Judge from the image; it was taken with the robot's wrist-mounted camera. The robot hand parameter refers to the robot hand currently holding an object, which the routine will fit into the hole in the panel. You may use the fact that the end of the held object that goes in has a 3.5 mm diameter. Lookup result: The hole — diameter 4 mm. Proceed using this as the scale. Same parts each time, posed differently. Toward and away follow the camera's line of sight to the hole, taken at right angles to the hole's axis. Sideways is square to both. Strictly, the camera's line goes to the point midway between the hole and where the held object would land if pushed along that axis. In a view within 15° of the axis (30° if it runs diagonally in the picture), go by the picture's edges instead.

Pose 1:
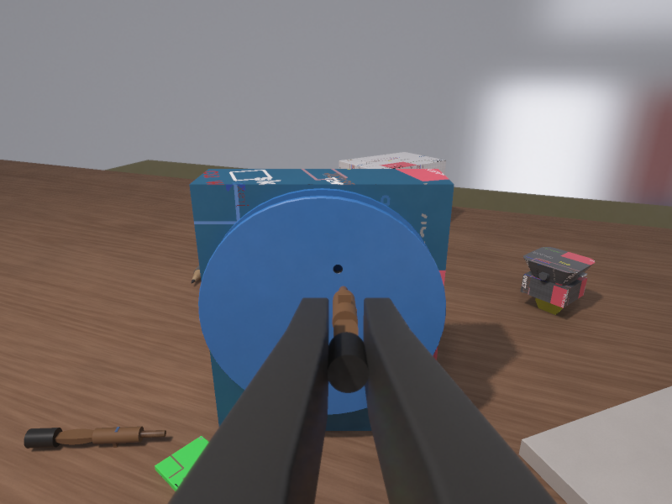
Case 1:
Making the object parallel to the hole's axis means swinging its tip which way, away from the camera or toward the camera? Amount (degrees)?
11 degrees toward

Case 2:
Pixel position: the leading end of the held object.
(343, 290)

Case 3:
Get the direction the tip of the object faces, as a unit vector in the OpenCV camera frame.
[0.00, -0.20, 0.98]

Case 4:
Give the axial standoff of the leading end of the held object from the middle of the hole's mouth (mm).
25.5

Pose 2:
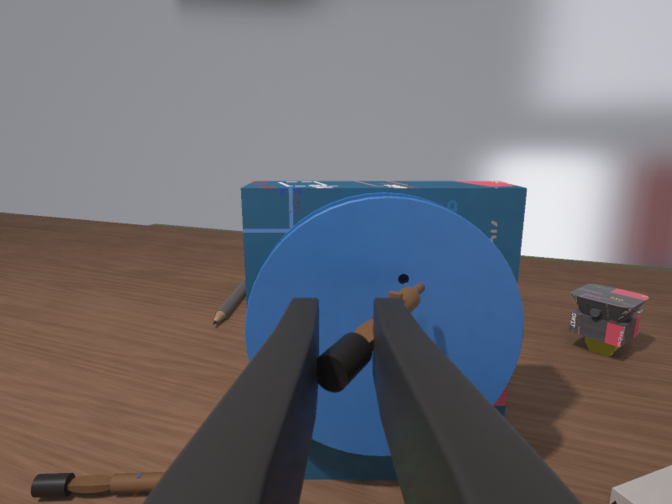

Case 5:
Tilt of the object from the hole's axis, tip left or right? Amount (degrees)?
25 degrees right

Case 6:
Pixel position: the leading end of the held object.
(420, 287)

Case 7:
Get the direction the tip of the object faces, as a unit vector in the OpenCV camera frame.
[0.47, -0.23, 0.85]

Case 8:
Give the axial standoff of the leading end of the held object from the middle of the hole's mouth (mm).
10.2

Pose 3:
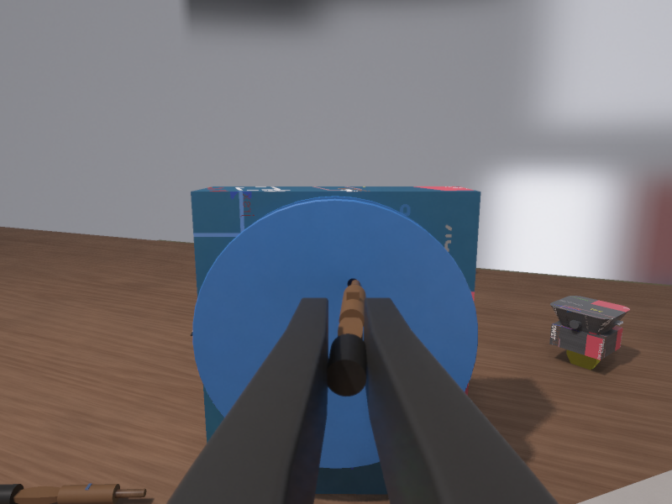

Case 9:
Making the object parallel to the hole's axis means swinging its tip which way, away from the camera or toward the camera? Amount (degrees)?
2 degrees away

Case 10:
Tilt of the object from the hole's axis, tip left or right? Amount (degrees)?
4 degrees right

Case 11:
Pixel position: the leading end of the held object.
(355, 283)

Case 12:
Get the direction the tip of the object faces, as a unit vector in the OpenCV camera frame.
[0.08, -0.25, 0.97]

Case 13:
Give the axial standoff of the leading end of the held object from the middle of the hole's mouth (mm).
0.3

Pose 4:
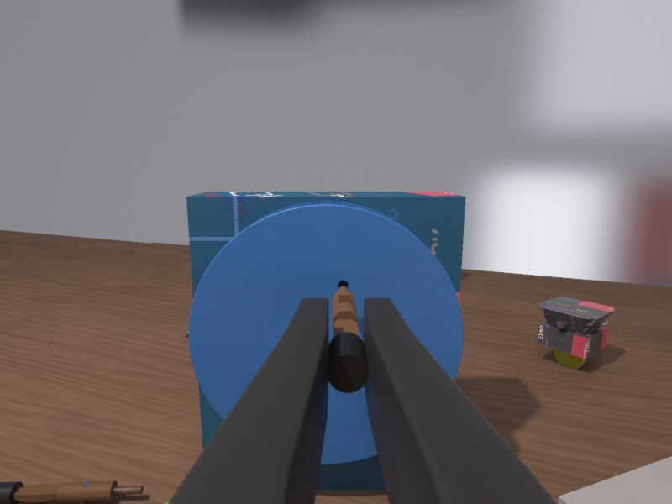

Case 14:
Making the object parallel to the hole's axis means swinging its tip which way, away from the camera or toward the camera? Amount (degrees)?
0 degrees

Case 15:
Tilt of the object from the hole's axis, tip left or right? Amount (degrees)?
0 degrees

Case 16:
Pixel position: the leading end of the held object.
(343, 290)

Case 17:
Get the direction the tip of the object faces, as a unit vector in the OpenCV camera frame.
[0.00, -0.20, 0.98]

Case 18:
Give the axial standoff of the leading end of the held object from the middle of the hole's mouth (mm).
7.0

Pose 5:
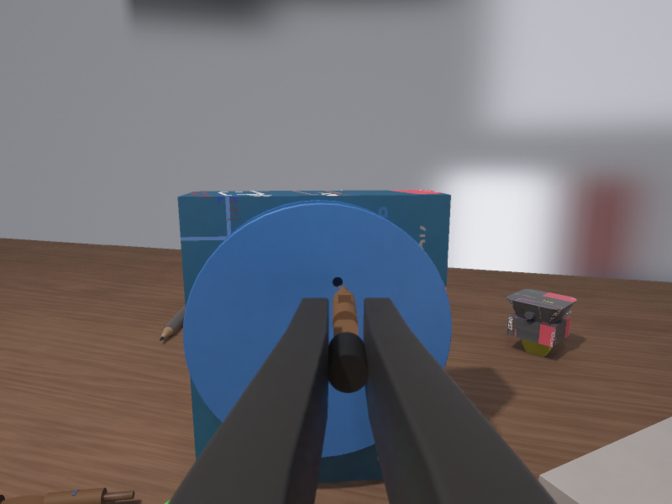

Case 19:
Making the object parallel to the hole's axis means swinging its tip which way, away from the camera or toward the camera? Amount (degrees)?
2 degrees toward

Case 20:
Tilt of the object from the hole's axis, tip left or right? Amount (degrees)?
5 degrees right

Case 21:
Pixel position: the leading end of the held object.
(343, 290)

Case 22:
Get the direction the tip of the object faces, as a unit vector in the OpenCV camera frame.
[0.00, -0.20, 0.98]

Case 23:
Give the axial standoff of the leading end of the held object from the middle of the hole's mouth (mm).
12.1

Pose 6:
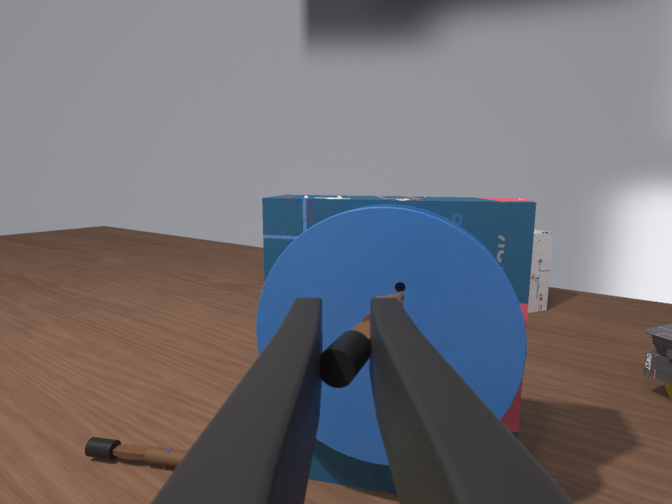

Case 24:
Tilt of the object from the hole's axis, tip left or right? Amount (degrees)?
6 degrees right

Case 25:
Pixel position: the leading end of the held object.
(400, 296)

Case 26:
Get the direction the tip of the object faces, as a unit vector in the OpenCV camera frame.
[0.35, -0.15, 0.92]

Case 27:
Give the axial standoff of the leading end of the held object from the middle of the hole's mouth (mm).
12.2

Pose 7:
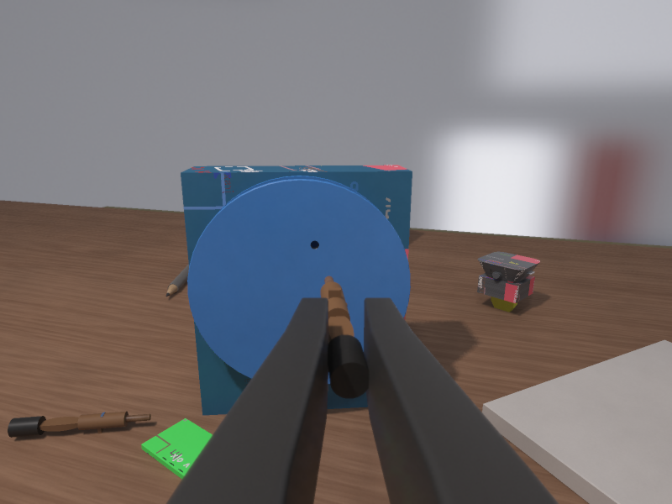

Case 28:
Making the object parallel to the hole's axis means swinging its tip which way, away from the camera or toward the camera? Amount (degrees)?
0 degrees

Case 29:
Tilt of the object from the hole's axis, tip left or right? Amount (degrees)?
0 degrees

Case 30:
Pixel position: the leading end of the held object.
(328, 280)

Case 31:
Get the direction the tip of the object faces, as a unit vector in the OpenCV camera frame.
[-0.09, -0.28, 0.96]

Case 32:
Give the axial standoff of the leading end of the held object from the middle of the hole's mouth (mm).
54.6

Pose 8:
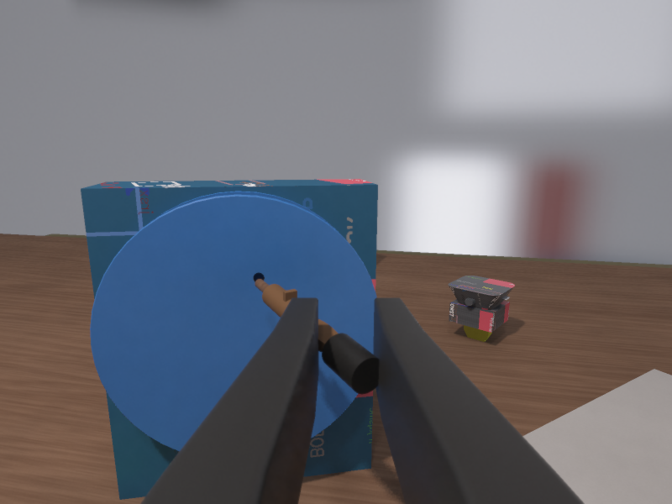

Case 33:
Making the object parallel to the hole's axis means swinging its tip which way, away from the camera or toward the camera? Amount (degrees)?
5 degrees away

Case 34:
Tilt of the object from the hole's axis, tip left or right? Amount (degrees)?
21 degrees left

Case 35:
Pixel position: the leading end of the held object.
(259, 283)

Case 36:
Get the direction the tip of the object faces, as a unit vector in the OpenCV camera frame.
[-0.51, -0.27, 0.82]

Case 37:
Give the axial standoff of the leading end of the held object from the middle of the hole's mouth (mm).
10.5
